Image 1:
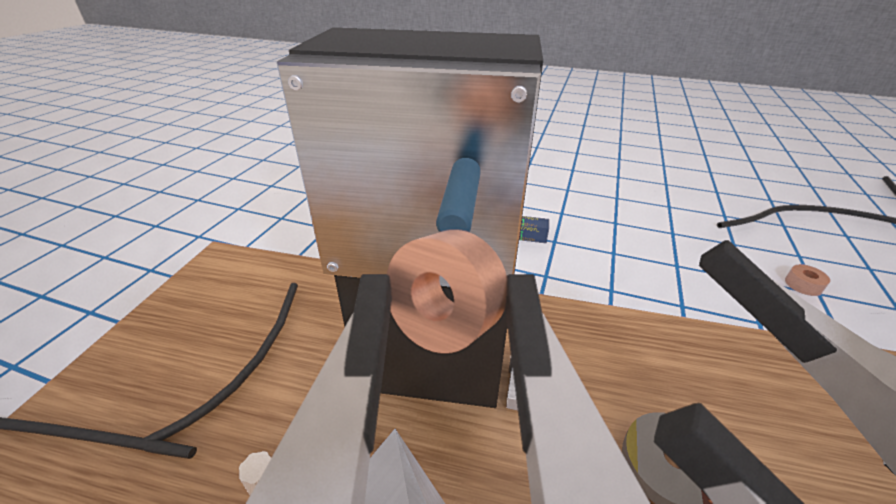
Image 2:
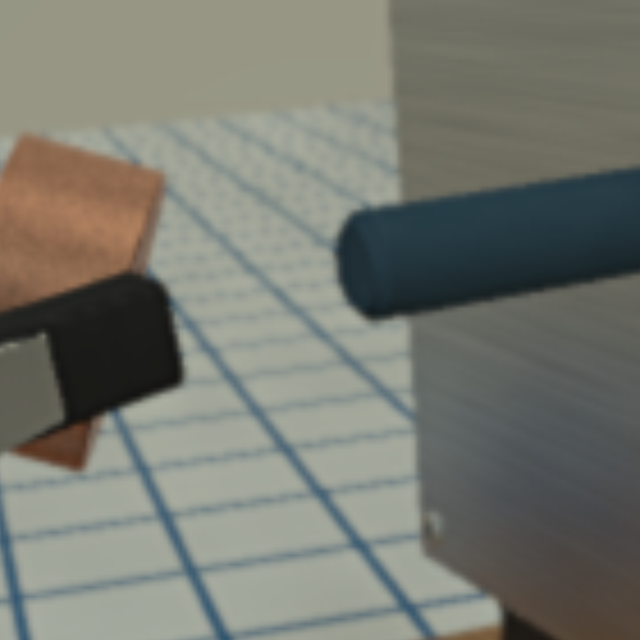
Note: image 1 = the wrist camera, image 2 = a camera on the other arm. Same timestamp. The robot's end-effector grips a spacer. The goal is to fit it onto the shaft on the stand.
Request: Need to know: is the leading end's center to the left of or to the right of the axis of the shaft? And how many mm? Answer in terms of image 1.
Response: 4.2 mm right
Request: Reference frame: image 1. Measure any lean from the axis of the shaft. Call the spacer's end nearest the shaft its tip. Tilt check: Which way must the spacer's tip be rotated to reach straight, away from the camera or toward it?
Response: The tip must be rotated 18° toward the camera.
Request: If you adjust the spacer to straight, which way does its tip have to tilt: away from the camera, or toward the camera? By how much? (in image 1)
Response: Toward the camera, 18 degrees
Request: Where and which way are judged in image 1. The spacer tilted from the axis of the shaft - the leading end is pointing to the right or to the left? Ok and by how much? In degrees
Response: 26° right
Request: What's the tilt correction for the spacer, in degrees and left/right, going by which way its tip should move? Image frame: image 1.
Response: 26° left
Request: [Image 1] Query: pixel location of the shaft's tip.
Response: (453, 226)
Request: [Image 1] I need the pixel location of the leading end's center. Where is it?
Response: (459, 282)
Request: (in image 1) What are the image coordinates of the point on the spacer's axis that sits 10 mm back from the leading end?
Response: (434, 295)
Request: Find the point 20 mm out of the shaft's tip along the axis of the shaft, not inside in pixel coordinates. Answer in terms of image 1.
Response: (441, 275)
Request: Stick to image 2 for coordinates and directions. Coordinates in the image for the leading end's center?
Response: (125, 323)
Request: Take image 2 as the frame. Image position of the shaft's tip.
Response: (353, 268)
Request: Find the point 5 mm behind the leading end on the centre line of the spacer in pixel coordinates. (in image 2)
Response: (62, 305)
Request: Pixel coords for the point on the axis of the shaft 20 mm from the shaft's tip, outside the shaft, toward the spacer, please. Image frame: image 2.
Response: (126, 306)
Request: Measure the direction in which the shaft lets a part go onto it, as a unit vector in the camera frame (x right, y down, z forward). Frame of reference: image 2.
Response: [0.90, -0.17, 0.39]
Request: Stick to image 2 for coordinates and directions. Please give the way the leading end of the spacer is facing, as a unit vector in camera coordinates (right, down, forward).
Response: [0.96, 0.27, 0.06]
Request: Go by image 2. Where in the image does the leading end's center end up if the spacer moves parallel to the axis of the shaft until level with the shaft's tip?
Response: (376, 279)
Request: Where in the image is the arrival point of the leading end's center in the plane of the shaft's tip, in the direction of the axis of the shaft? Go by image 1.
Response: (468, 229)
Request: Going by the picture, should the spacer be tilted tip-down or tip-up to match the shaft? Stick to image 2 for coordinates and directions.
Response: tip-up
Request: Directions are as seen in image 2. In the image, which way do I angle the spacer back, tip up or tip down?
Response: Tip up
